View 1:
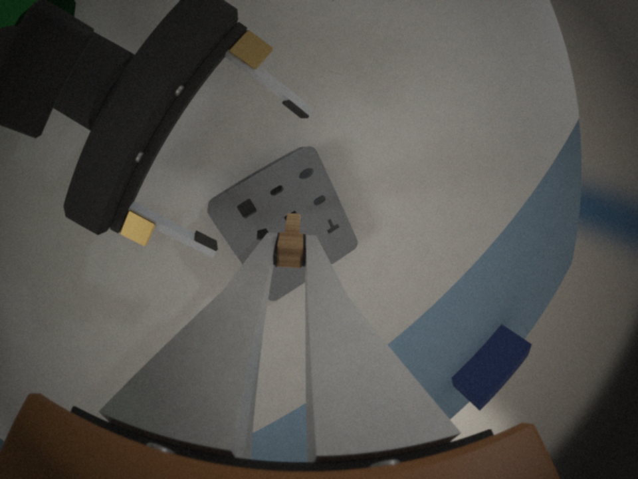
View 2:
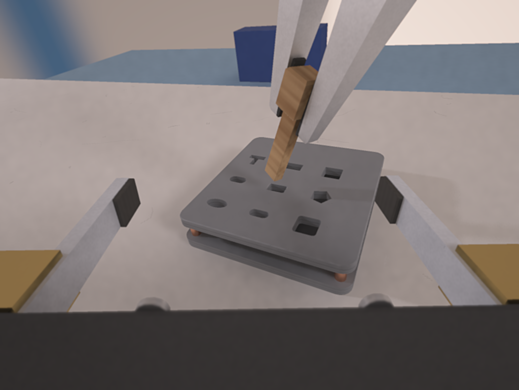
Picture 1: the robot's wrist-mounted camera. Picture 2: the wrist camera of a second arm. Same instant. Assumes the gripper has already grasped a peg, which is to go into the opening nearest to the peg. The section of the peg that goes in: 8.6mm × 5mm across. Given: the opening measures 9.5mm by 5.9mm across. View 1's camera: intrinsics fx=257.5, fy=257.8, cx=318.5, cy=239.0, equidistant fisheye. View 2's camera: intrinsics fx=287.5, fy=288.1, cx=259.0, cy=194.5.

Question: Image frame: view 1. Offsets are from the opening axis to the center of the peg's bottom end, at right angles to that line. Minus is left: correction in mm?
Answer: 1 mm
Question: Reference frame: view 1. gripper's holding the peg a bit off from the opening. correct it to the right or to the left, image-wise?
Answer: to the right
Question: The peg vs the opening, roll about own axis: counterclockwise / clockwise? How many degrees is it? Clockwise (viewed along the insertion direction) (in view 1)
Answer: 30° clockwise
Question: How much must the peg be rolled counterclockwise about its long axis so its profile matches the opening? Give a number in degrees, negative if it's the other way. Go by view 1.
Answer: +30
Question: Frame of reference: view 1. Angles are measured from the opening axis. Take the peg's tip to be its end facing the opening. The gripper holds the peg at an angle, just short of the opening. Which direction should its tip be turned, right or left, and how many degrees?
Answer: Left, 19 degrees
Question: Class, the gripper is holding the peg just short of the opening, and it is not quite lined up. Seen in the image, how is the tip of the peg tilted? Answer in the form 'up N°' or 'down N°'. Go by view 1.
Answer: up 7°
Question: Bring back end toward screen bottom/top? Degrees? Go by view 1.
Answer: Toward screen top, 7°
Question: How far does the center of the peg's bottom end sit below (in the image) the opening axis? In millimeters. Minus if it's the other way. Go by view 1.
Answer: -3
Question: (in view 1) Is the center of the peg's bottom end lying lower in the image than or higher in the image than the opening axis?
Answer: higher
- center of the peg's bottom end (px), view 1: (293, 217)
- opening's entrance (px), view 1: (291, 217)
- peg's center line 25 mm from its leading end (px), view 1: (292, 233)
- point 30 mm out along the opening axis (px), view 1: (305, 229)
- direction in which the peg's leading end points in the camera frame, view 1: [-0.05, -0.45, 0.89]
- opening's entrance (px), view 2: (276, 187)
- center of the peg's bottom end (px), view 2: (273, 174)
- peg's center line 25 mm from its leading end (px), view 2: (287, 132)
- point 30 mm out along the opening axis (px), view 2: (273, 134)
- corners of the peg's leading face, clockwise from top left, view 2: (264, 169), (272, 167), (282, 178), (274, 181)
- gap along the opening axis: 10 mm
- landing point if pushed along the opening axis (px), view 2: (274, 190)
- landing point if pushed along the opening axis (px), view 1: (289, 213)
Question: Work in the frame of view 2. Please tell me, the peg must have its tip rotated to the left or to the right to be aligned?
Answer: To the right.
